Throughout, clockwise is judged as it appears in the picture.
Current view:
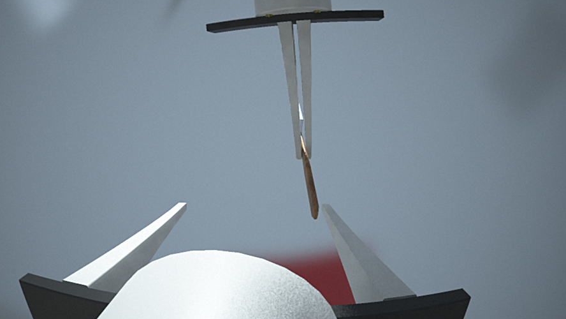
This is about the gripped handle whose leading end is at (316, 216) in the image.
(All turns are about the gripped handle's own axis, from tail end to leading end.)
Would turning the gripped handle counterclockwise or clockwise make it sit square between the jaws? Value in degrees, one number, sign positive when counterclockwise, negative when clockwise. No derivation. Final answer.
9
